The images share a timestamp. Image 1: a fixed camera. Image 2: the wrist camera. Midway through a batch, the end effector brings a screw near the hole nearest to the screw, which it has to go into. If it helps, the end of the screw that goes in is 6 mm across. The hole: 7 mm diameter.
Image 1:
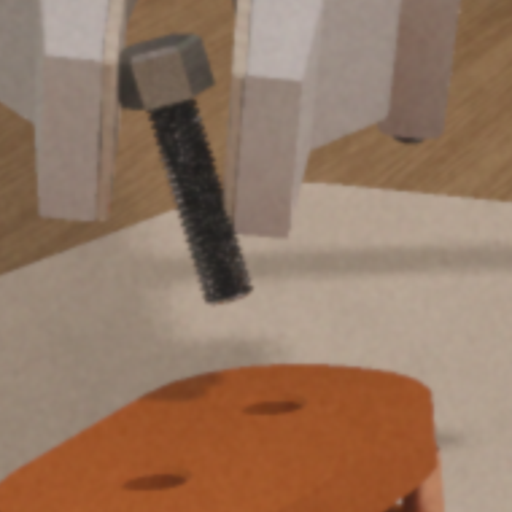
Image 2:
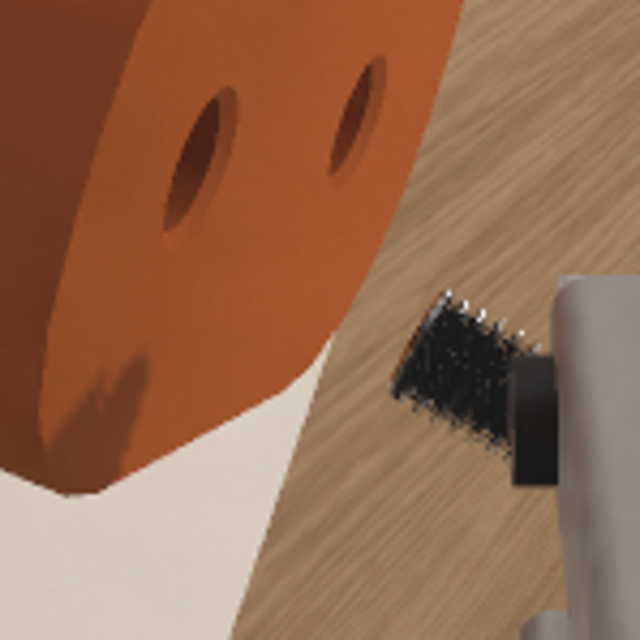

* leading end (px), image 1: [229, 296]
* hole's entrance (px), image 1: [271, 404]
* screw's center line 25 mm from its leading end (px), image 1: [165, 86]
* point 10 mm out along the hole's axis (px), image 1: [264, 320]
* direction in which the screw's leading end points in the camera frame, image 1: [0.22, 0.90, 0.36]
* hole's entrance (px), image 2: [201, 168]
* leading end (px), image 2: [415, 341]
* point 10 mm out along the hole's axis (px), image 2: [392, 239]
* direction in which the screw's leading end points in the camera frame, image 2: [-0.86, -0.46, 0.21]
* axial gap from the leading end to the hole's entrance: 12.5 mm
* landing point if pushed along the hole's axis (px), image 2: [176, 250]
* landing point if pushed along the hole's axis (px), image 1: [239, 401]
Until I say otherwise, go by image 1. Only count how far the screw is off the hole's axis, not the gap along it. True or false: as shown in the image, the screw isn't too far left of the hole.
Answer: False
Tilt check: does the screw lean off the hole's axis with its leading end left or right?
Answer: right
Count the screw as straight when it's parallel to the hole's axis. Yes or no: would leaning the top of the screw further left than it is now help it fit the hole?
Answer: no
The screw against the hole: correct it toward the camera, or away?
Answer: toward the camera
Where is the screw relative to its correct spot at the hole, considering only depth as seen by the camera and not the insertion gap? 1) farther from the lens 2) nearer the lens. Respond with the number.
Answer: 1
